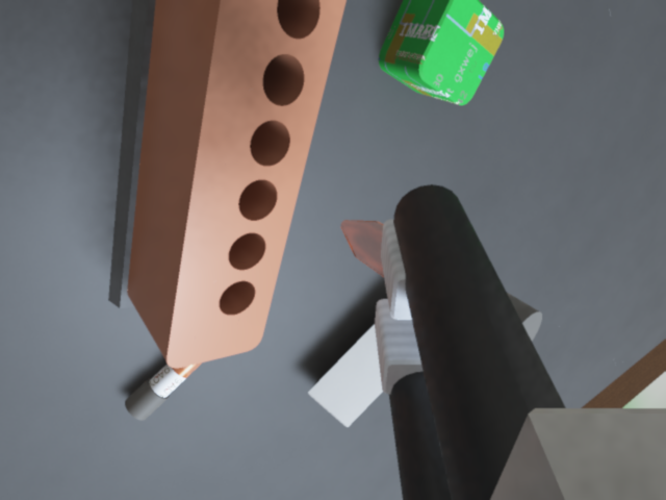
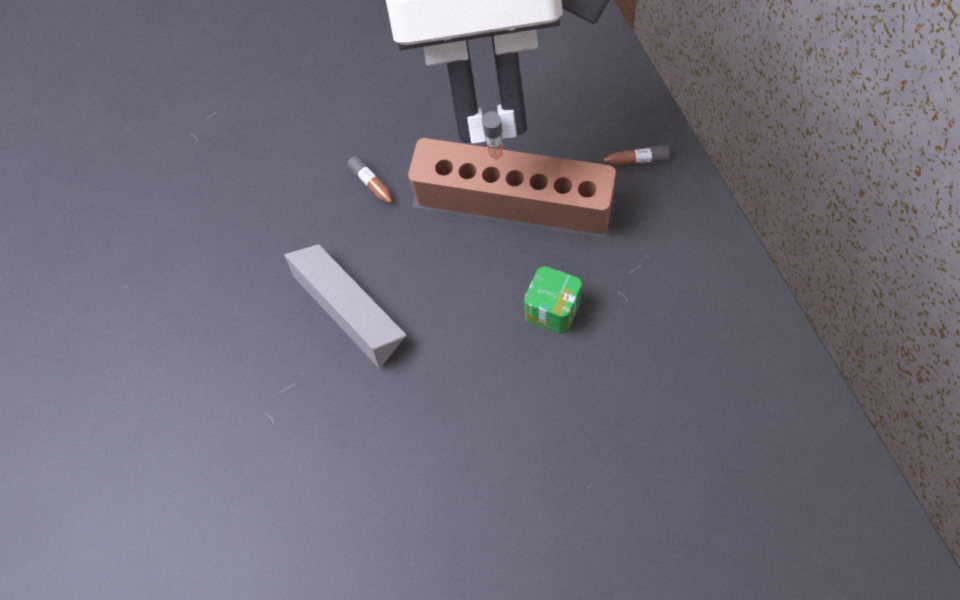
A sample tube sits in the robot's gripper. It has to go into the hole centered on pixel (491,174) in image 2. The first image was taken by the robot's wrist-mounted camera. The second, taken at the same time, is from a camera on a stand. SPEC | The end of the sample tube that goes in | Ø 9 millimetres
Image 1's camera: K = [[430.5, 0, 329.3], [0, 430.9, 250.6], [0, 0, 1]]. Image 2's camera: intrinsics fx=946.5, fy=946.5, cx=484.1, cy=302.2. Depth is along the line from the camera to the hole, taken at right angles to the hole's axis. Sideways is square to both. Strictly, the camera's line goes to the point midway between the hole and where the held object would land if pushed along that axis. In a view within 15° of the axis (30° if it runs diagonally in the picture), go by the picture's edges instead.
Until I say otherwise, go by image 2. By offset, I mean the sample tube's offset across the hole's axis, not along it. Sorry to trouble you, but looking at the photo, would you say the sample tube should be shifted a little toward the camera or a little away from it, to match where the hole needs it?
away

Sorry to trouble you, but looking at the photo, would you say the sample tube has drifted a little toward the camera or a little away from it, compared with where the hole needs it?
toward

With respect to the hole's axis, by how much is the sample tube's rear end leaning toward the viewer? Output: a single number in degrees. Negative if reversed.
0.0

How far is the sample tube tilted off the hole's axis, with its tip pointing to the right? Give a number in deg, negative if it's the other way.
0.0

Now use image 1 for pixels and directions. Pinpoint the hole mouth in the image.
(258, 200)

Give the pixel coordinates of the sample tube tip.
(344, 224)

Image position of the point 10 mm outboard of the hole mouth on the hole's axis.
(278, 215)

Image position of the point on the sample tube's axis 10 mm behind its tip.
(375, 244)

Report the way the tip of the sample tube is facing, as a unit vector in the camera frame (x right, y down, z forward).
[-0.61, -0.46, 0.65]

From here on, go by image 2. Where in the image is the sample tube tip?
(496, 158)

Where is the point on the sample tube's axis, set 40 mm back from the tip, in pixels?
(491, 123)

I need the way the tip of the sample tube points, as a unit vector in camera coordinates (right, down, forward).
[0.08, 0.35, 0.93]

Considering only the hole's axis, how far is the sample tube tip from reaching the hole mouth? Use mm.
29 mm

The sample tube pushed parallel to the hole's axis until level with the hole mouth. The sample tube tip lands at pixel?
(499, 181)

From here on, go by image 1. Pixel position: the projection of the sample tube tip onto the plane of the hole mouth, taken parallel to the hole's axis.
(274, 178)
